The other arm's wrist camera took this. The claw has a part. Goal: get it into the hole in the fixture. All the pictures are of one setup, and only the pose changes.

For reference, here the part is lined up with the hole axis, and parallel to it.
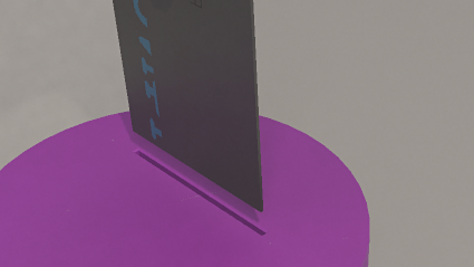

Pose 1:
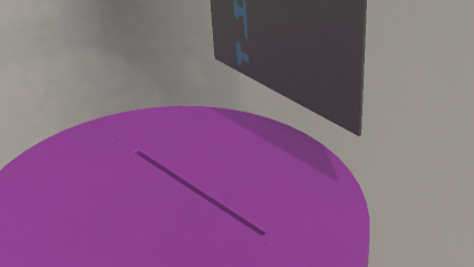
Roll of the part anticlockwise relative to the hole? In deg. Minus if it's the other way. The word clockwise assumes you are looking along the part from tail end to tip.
+0.2
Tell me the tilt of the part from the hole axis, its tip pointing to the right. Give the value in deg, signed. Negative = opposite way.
-0.2
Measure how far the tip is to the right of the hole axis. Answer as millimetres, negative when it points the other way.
+26
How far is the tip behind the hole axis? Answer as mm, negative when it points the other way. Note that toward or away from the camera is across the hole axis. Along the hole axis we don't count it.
+1
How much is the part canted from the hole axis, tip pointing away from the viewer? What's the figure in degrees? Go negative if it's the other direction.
-0.1
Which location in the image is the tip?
(284,95)
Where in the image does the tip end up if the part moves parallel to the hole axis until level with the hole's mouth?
(286,180)
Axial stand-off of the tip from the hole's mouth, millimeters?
28 mm

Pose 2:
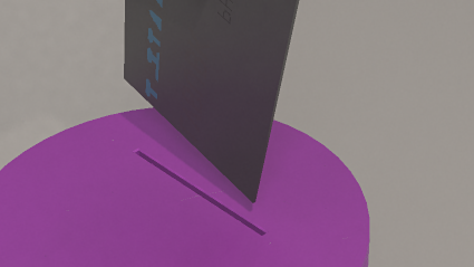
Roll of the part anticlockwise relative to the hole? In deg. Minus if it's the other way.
0.0
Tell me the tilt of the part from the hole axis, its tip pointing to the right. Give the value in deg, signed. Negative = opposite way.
-7.6
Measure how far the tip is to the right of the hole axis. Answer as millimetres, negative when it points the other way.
-1
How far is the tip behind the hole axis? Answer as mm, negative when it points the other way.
+4
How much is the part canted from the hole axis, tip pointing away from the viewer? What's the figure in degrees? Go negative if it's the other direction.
+17.4
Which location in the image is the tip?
(188,139)
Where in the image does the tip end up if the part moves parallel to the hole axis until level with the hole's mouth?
(192,181)
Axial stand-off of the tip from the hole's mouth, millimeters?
15 mm

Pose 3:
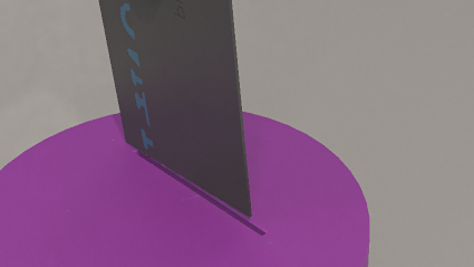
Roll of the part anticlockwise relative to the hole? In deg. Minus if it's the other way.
0.0
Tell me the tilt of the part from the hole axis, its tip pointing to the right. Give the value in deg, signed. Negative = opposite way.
+1.4
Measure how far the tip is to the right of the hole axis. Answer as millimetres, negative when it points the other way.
-3
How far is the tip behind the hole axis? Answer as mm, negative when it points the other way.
+4
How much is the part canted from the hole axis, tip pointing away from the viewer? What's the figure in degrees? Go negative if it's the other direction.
-1.4
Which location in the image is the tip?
(185,177)
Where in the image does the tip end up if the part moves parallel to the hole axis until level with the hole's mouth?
(186,182)
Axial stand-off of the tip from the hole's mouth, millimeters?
2 mm
